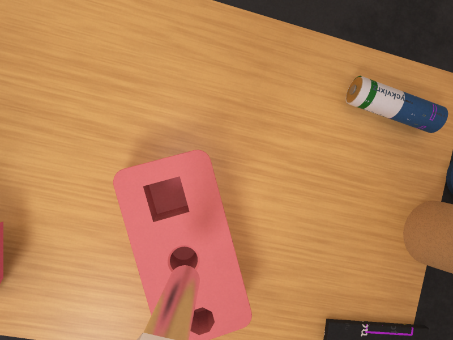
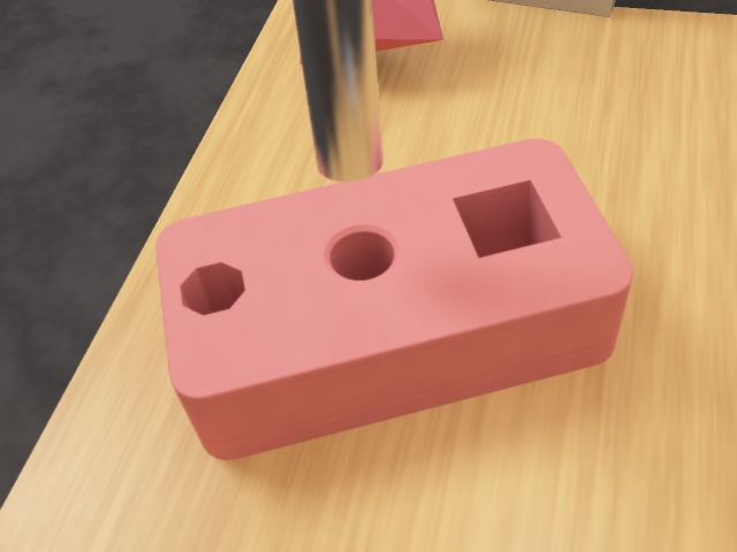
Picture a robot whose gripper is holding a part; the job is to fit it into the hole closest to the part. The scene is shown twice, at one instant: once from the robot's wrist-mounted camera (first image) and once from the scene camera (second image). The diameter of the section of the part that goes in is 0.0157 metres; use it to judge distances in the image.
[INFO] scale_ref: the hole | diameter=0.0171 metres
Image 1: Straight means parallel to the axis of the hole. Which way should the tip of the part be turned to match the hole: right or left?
Left

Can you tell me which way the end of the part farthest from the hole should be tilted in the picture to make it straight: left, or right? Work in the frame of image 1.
Right
